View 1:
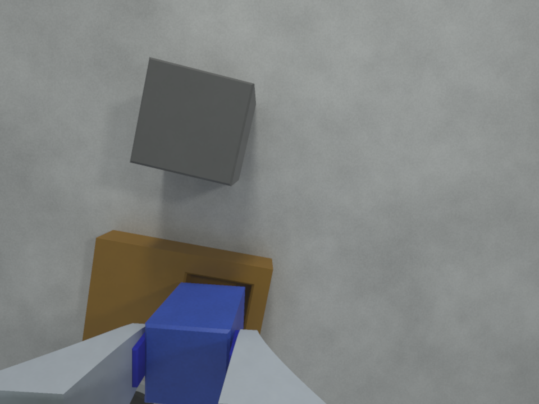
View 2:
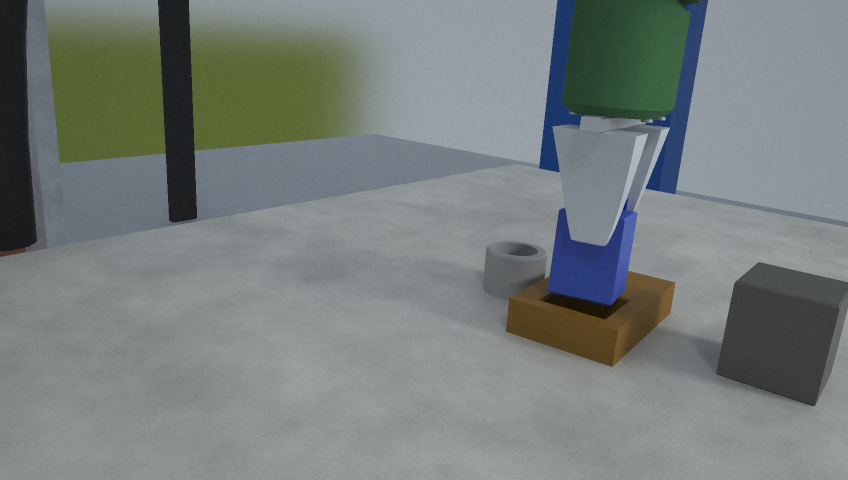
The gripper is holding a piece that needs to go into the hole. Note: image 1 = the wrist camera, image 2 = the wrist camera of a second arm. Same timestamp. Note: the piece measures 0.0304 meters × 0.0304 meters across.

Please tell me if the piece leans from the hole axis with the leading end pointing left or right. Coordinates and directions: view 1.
Right
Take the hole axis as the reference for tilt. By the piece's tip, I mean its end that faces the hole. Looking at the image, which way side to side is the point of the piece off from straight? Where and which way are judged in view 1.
Right
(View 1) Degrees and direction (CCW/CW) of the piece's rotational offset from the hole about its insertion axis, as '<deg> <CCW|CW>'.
8.1 CCW
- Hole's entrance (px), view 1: (213, 311)
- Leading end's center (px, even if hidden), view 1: (212, 314)
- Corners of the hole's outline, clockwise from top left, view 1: (186, 274), (252, 285), (240, 346), (176, 335)
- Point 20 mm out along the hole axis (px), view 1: (207, 332)
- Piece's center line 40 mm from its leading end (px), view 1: (186, 366)
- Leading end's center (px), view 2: (586, 292)
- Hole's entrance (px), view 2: (585, 299)
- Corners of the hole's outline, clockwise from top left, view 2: (540, 299), (568, 283), (628, 299), (603, 318)
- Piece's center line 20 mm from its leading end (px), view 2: (592, 253)
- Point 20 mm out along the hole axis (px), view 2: (590, 261)
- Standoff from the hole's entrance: 4 mm
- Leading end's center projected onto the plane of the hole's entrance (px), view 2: (585, 299)
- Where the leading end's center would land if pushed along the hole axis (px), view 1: (213, 310)
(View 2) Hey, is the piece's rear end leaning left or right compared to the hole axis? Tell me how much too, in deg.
Right, 1.0 deg
